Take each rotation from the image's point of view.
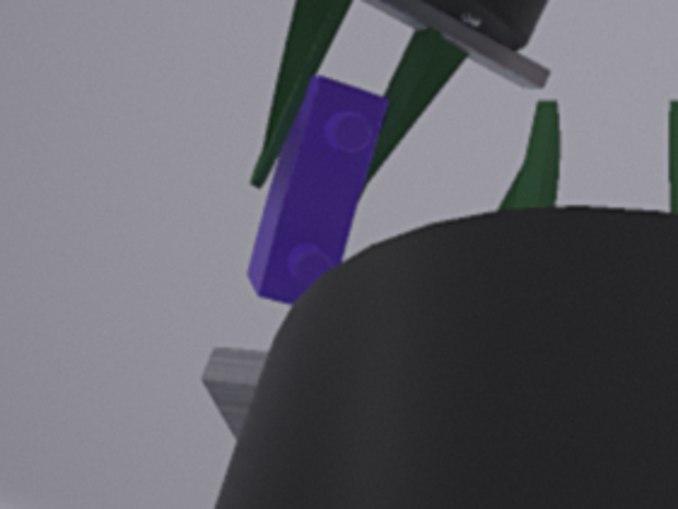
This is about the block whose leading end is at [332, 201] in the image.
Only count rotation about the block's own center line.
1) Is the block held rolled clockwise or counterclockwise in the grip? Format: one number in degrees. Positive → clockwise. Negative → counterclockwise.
-8
